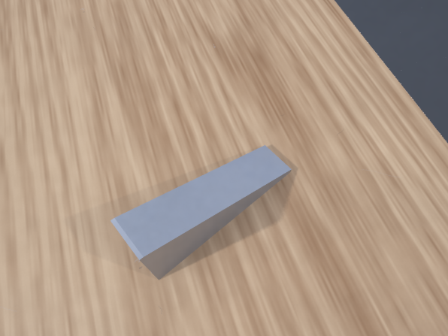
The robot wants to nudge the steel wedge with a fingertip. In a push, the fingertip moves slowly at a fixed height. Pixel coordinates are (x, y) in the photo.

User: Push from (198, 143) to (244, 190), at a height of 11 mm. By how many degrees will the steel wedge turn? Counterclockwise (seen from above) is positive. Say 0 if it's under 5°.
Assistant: -28
